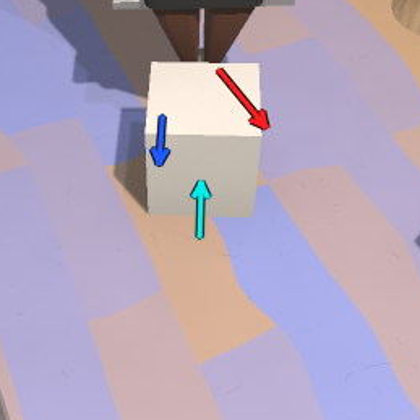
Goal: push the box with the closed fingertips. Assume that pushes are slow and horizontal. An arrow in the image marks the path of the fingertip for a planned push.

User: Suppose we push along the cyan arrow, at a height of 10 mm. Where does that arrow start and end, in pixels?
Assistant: From [199, 236] to [201, 183]

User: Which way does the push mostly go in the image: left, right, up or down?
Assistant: up

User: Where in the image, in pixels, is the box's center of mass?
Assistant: [202, 140]

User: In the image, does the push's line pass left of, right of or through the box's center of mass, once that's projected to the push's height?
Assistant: Through it

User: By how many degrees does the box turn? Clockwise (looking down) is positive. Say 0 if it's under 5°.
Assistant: 0
